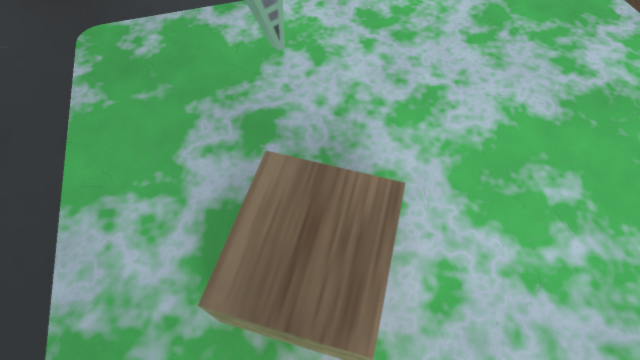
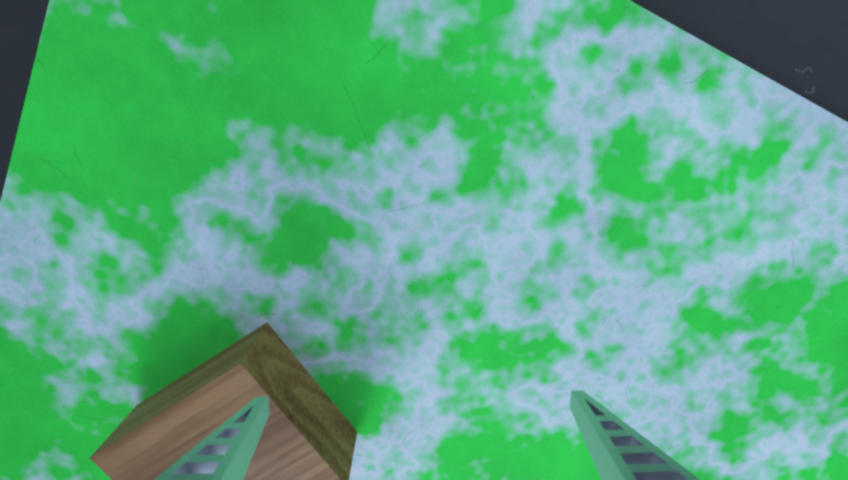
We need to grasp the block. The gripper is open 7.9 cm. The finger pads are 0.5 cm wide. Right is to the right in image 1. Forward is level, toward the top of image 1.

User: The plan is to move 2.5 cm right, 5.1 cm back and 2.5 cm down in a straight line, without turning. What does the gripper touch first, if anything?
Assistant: Nothing
